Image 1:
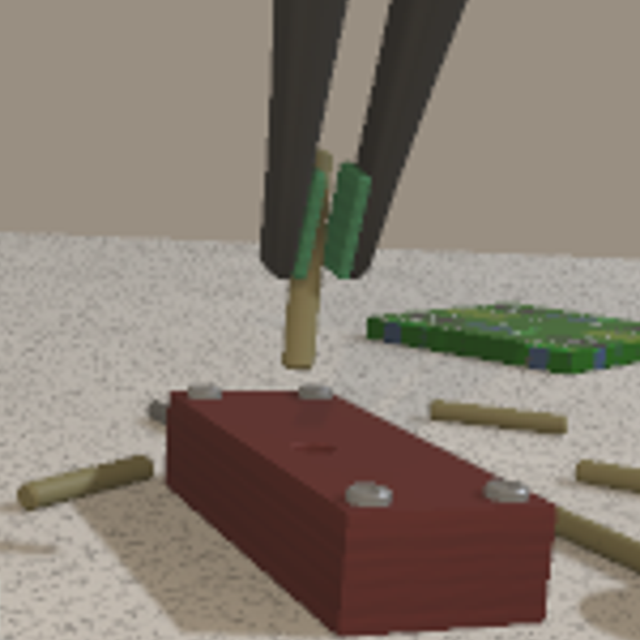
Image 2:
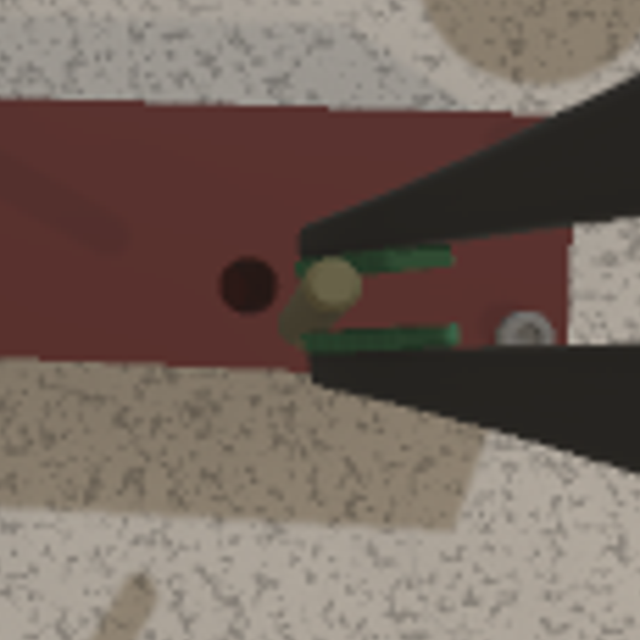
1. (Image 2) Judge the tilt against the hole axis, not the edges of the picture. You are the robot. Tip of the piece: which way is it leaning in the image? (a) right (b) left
a
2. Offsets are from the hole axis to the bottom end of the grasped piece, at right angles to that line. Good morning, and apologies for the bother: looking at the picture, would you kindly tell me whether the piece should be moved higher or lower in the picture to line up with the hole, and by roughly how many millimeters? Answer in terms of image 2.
Higher, by 5 mm
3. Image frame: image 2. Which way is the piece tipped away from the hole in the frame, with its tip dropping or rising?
dropping
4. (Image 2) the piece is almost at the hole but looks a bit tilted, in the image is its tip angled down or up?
its tip is angled down.
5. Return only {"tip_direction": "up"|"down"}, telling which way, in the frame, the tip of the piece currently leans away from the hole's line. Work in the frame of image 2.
{"tip_direction": "down"}
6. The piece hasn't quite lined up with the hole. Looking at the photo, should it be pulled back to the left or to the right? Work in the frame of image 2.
It should be pulled back to the left.
